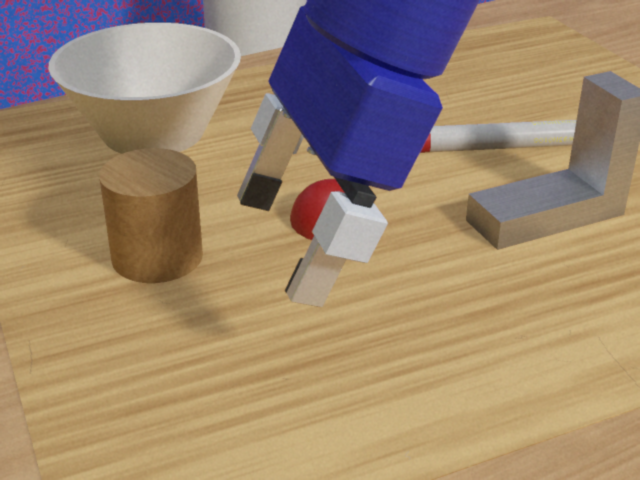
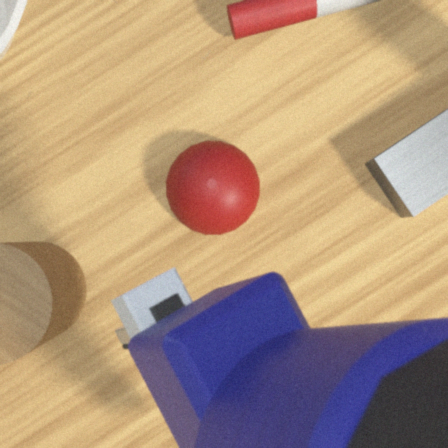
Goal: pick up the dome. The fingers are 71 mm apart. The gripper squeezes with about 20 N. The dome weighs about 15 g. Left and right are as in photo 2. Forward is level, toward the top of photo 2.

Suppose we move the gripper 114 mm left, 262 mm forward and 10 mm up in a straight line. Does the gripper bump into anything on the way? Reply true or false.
true
